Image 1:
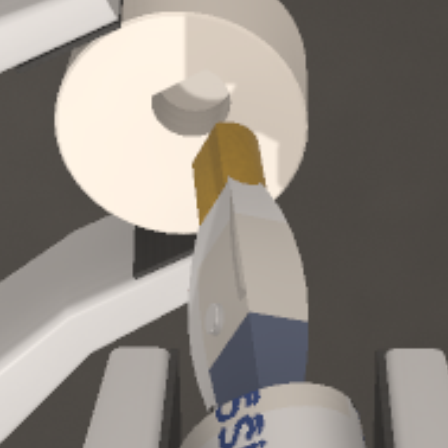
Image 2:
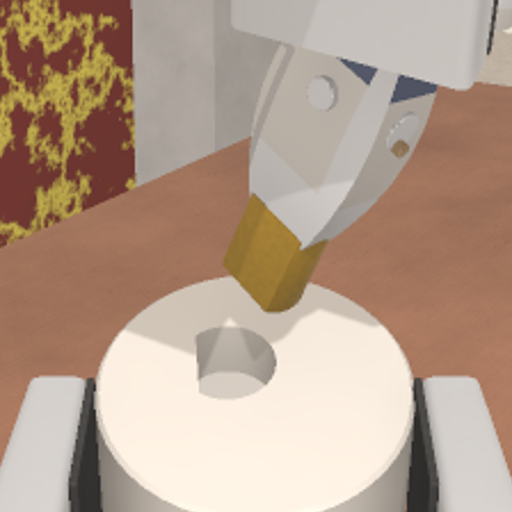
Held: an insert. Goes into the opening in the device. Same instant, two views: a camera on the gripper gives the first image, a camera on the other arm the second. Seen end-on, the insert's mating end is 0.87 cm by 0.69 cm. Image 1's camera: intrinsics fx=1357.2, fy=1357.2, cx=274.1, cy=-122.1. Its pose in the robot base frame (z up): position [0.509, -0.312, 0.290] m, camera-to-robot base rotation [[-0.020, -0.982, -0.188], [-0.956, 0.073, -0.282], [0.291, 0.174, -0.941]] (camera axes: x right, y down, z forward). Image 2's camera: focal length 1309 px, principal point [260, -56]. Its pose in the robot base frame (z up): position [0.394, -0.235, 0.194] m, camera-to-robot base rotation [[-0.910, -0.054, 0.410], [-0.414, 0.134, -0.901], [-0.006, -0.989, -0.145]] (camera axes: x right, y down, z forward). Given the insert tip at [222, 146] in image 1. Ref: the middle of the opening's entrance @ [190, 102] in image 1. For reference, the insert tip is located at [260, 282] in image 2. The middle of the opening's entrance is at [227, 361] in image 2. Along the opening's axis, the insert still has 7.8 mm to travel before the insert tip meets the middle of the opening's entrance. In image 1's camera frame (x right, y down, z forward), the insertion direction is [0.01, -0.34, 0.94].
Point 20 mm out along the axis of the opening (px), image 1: [178, 190]
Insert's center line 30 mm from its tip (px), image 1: [254, 364]
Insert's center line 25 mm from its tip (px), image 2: [350, 88]
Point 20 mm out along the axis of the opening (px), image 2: [227, 208]
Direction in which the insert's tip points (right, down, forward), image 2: [-0.34, 0.84, 0.43]
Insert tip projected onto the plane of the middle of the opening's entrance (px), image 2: [259, 338]
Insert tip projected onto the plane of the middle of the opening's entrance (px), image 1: [225, 113]
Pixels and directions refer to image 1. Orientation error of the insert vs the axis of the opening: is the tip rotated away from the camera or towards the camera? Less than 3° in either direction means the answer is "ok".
Towards
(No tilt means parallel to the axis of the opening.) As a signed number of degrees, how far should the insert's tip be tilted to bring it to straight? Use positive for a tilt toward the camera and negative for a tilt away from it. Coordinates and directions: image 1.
-16°
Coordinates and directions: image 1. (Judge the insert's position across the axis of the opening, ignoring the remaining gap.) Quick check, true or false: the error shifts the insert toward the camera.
False
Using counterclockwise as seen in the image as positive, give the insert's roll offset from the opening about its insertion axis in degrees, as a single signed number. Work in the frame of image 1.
36
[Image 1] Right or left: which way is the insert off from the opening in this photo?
It's off to the right.
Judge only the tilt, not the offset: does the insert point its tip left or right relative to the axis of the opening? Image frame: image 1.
Left
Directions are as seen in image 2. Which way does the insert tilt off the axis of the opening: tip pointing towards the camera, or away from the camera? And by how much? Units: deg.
Towards, 1°
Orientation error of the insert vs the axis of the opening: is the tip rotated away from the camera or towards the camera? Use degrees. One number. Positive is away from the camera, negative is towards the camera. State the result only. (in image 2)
-1
